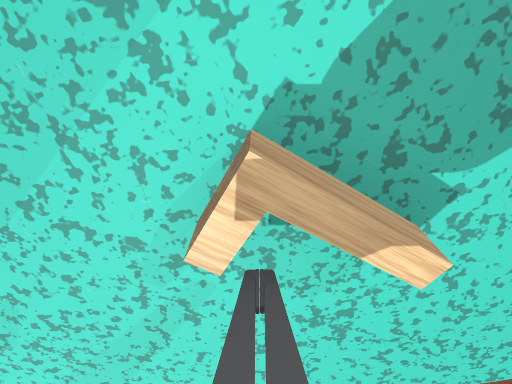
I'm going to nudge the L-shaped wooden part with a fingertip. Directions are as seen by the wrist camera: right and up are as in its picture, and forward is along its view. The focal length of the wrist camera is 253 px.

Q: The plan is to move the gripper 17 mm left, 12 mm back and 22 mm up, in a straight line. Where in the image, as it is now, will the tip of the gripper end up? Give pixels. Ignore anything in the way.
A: [225, 236]

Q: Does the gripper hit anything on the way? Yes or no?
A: Yes

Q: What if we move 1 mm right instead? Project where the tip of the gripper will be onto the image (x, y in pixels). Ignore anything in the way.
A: [261, 272]
